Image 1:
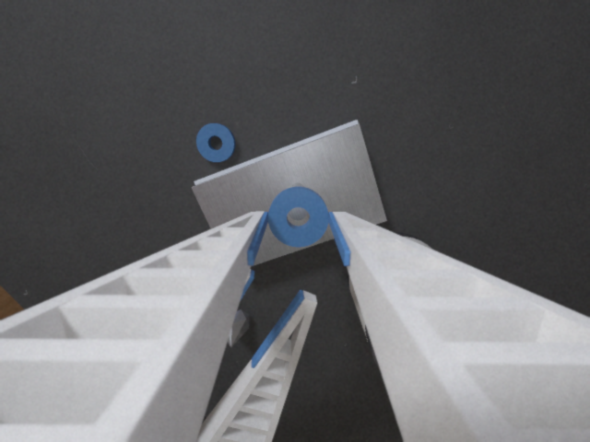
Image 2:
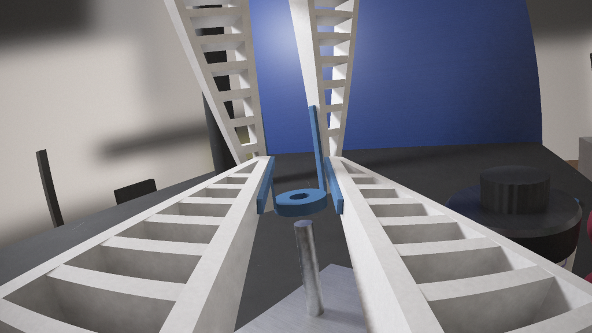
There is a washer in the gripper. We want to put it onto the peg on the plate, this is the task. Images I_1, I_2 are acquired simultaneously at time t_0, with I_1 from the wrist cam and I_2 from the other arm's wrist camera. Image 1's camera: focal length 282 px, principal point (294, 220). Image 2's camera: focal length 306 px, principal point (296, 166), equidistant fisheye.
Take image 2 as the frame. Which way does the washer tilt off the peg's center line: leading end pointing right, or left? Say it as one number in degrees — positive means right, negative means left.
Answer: 0
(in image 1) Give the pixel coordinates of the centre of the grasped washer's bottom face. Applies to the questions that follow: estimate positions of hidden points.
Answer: (298, 215)
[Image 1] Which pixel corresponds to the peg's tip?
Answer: (297, 210)
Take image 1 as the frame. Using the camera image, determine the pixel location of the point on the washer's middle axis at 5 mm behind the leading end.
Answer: (298, 218)
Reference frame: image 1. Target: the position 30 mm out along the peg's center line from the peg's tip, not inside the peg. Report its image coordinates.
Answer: (298, 233)
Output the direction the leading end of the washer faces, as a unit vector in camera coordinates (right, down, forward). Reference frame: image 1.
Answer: [0.01, -0.29, 0.96]
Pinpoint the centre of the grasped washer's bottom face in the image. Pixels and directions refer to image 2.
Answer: (301, 207)
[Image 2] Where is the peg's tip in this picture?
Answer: (303, 223)
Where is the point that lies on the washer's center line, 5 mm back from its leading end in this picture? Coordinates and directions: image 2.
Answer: (299, 196)
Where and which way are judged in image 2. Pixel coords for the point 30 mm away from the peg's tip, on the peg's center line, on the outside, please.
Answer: (293, 157)
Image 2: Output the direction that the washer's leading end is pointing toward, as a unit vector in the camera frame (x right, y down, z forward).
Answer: [0.14, 0.97, 0.18]
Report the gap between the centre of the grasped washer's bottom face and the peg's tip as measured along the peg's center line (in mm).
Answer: 7 mm
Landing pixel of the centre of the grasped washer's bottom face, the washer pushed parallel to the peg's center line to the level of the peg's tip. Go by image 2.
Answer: (303, 222)
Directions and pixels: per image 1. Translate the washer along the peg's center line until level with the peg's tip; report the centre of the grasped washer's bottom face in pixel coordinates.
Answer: (298, 210)
